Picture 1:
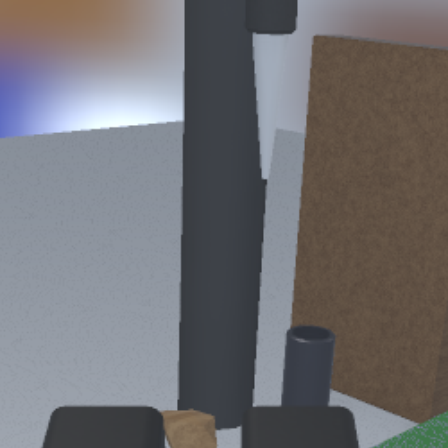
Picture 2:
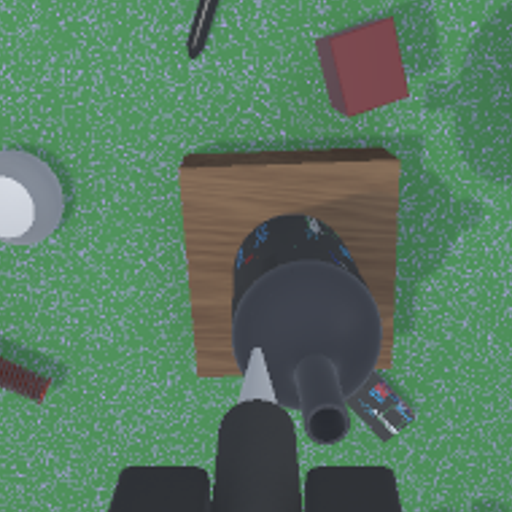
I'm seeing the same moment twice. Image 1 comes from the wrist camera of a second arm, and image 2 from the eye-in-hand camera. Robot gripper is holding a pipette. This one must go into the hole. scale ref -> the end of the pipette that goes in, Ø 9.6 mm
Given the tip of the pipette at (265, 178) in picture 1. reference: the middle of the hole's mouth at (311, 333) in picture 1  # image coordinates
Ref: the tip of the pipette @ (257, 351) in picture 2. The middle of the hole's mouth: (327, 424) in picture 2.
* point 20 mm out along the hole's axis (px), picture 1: (317, 257)
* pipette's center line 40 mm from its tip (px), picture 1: (270, 23)
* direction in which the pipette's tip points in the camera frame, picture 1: [-0.02, 0.89, 0.46]
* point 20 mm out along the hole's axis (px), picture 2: (335, 458)
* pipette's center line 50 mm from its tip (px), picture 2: (257, 466)
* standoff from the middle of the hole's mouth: 3.20 cm
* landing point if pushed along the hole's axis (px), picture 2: (254, 308)
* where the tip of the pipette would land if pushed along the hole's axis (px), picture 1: (258, 288)
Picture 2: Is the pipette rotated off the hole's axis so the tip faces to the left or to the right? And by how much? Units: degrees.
right, 1 degree
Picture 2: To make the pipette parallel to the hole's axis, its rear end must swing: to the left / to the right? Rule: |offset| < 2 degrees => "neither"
neither
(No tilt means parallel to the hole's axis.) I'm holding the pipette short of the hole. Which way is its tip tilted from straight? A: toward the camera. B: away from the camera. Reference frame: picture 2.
A
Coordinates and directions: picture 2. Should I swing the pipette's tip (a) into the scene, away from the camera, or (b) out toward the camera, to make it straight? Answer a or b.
a
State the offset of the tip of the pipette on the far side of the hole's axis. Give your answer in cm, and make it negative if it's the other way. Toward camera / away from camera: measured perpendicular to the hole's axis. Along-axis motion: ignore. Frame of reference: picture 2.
-3.56
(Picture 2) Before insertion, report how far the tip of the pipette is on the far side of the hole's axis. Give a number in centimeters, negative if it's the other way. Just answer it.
-3.56
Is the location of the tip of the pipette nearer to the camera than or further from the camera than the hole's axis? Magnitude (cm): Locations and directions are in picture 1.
further, 3.51 cm
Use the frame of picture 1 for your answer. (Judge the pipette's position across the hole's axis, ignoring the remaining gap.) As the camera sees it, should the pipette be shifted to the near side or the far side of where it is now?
the near side
